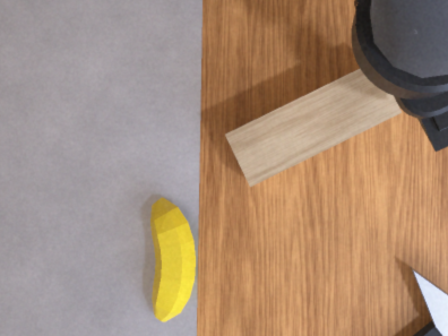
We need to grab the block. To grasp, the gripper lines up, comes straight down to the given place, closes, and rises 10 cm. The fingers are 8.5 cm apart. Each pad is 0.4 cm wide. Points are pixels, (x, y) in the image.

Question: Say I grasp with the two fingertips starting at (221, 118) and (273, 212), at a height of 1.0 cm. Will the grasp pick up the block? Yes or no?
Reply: Yes
